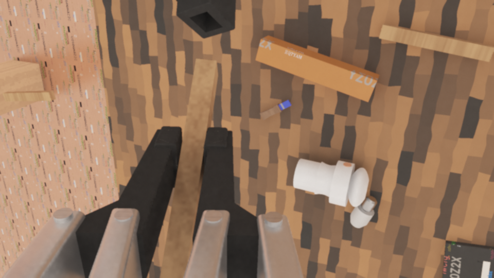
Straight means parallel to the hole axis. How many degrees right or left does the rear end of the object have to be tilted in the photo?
5° right.
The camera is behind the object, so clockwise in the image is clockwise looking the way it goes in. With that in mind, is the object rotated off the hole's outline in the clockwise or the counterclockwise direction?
It's rotated off in the clockwise direction.
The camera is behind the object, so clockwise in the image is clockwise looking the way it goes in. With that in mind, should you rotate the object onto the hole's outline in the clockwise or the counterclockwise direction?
Rotate it in the counterclockwise direction.
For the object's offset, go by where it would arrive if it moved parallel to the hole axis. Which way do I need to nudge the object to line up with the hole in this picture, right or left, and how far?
Left, 1.5 mm
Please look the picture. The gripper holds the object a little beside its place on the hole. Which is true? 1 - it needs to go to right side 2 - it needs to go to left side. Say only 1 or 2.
2
